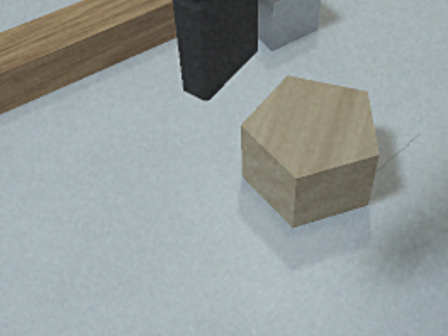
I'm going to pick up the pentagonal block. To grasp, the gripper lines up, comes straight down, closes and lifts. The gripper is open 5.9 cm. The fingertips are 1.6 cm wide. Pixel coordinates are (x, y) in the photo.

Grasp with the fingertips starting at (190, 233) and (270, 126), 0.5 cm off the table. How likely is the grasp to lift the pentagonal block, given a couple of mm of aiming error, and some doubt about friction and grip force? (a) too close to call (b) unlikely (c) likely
b
